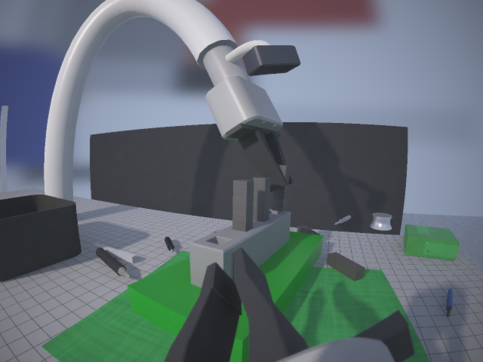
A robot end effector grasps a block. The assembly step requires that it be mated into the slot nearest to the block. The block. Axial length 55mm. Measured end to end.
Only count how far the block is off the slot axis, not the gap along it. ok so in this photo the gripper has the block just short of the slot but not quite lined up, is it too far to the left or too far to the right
too far to the right
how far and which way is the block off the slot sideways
5.7 mm right
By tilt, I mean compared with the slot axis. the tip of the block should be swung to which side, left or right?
right
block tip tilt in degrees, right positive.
-2
